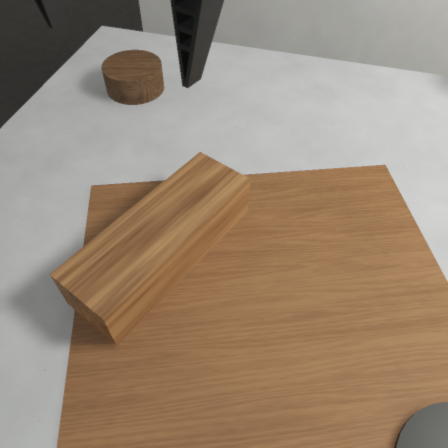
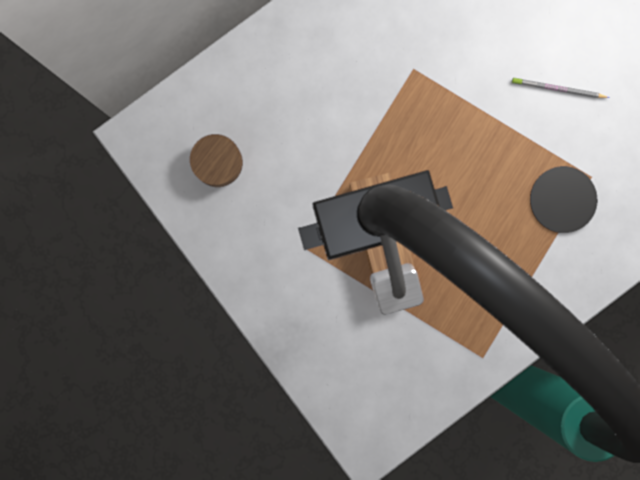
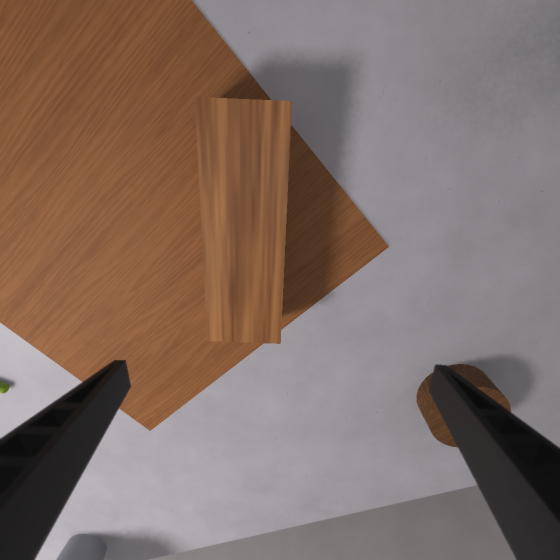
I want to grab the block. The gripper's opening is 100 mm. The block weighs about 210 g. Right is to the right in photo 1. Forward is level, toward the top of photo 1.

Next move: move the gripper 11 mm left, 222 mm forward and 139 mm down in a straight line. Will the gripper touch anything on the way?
Yes
